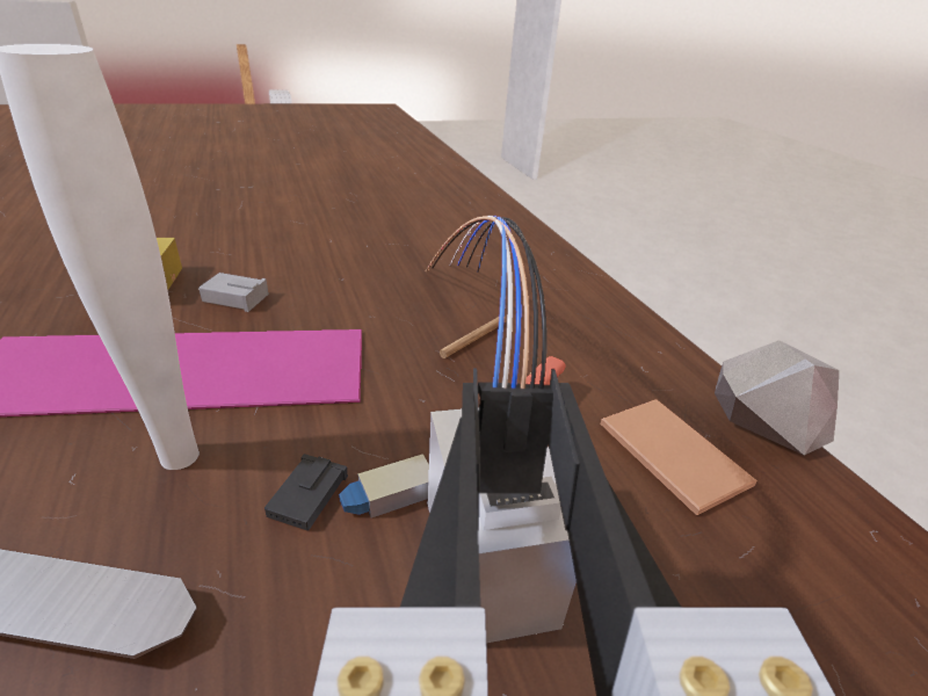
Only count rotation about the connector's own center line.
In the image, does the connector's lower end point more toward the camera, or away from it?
Away

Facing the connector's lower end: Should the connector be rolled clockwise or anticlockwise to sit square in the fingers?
Anticlockwise

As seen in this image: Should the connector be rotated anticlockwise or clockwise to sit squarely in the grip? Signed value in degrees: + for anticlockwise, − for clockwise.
-8

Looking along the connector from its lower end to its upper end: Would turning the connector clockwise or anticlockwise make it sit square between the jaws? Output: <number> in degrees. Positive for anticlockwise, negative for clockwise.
8
